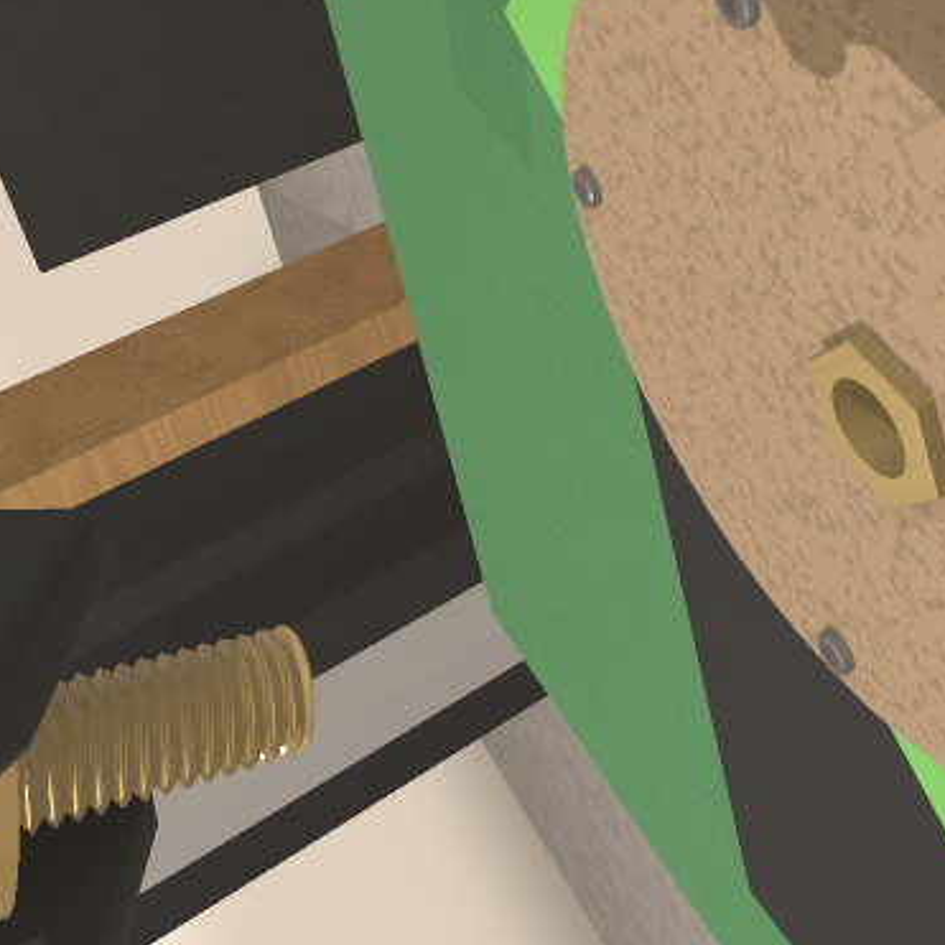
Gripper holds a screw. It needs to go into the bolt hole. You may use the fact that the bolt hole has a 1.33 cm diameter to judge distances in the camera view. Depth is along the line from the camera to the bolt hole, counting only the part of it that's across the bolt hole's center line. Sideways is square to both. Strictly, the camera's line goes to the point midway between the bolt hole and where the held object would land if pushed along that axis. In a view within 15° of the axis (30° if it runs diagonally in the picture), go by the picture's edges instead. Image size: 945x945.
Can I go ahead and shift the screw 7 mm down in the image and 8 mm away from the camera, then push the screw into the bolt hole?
Not yet. Swing the screw's rear end 14° down in the image and 18° away from the camera, pivoting on its tip. Then make that move, and guide it straight in.
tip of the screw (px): (294, 687)
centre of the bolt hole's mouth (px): (867, 427)
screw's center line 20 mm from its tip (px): (80, 744)
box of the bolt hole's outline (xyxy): [831, 377, 905, 478]
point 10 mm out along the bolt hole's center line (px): (803, 466)
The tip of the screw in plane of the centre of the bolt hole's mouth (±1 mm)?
no
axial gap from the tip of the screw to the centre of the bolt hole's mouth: 72 mm
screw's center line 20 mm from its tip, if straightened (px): (90, 805)
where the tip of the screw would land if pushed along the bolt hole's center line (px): (862, 360)
